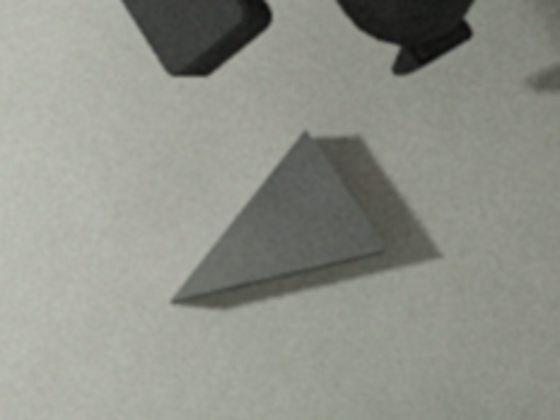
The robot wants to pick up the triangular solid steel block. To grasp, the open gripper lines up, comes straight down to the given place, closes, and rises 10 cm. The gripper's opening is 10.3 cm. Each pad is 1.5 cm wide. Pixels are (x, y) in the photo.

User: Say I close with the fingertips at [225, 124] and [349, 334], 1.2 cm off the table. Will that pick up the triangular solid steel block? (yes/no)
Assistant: yes
